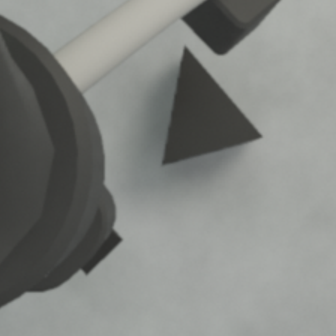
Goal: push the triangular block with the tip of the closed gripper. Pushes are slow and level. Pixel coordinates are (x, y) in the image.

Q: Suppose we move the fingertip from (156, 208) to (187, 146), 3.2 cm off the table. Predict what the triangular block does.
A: It slides, and turns clockwise by about 25° (seen from above).
